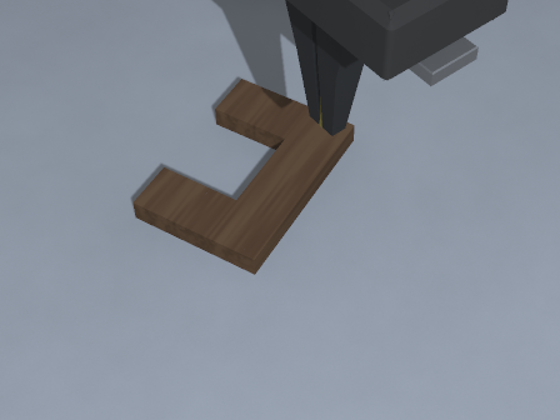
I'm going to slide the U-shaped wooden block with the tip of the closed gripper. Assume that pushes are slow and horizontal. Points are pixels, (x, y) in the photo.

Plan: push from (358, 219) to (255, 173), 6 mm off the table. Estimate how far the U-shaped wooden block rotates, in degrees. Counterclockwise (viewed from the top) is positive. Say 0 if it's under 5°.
0
